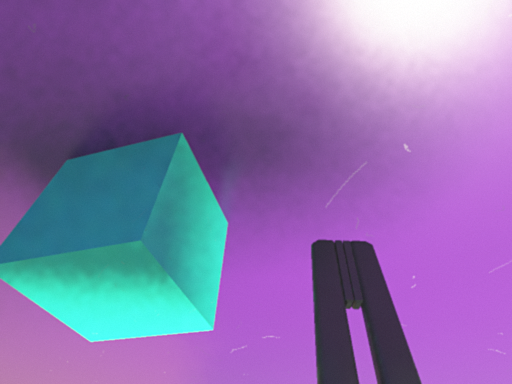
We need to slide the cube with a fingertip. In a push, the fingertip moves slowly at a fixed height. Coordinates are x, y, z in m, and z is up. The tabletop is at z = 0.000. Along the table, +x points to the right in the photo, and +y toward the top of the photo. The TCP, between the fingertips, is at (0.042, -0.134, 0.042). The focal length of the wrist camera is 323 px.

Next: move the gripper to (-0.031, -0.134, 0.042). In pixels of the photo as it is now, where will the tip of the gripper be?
(102, 236)

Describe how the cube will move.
It slides, and turns counterclockwise by about 35° (seen from above).
